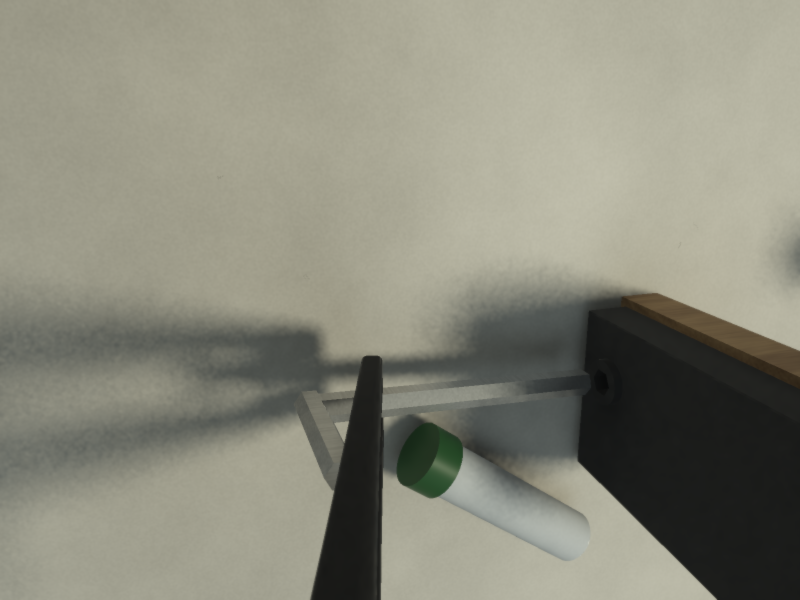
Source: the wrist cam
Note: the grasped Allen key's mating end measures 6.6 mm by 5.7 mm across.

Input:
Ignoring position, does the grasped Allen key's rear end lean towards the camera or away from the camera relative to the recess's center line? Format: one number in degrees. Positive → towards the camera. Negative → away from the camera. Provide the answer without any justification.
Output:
7

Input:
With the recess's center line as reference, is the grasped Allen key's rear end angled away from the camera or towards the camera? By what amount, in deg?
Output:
7° towards

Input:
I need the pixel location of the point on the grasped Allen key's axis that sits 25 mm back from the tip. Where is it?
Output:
(499, 390)

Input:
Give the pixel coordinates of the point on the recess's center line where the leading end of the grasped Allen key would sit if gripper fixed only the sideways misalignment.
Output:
(584, 384)

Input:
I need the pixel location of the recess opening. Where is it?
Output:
(601, 382)

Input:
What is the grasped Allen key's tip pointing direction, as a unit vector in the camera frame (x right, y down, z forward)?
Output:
[0.93, -0.04, 0.35]

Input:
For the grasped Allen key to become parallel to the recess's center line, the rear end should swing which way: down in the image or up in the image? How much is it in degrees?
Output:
2° down

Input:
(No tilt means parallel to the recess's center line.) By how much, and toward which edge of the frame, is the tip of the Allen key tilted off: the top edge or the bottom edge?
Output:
2° toward the bottom edge

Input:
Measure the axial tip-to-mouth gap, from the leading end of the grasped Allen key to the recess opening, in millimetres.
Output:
4.8

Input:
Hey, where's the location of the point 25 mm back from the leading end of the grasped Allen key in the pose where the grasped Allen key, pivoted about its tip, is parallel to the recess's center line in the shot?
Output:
(493, 394)

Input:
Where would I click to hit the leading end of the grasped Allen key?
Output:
(584, 381)

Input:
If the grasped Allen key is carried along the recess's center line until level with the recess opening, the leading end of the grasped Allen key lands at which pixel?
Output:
(600, 379)
